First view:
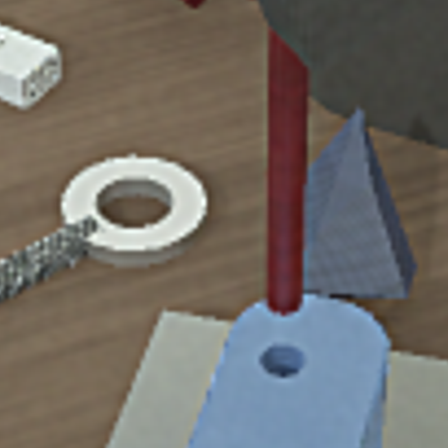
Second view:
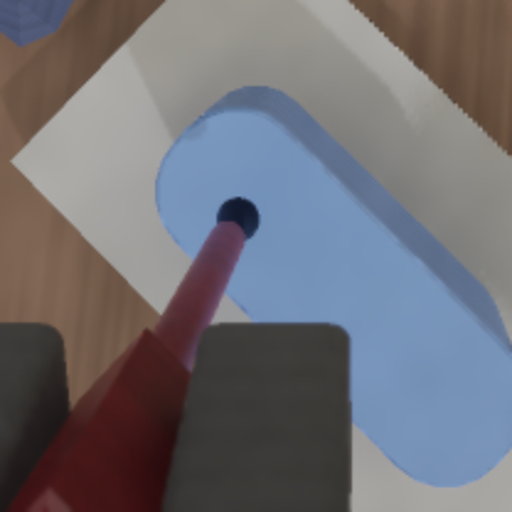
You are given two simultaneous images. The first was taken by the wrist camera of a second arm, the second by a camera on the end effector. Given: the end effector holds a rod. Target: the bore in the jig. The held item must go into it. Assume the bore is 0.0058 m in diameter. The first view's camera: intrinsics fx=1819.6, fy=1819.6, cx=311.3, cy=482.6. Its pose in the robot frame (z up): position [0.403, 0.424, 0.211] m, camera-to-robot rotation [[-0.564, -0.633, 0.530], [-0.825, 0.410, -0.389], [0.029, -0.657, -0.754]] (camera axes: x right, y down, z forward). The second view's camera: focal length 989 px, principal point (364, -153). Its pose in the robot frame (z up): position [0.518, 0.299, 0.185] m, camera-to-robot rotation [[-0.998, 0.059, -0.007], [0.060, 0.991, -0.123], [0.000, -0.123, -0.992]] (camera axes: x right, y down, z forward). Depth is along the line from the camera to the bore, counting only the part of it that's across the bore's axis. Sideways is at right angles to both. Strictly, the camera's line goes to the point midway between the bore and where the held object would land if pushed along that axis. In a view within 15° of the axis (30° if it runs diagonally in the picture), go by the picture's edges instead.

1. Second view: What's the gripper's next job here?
It's lined up and straight, so guide it straight in.
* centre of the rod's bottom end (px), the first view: (283, 302)
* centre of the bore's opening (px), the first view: (282, 360)
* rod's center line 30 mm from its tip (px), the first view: (288, 103)
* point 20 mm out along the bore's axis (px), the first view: (285, 240)
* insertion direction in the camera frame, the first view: [-0.03, 0.66, 0.75]
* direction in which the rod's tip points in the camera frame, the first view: [-0.03, 0.66, 0.75]
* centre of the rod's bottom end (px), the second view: (226, 240)
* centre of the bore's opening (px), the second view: (237, 219)
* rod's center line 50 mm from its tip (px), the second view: (132, 426)
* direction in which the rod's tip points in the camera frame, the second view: [0.00, 0.12, 0.99]
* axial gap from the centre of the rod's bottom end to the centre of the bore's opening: 10.0 mm
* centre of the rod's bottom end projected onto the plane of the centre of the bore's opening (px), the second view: (237, 219)
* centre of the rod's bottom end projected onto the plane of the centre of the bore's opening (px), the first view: (282, 359)
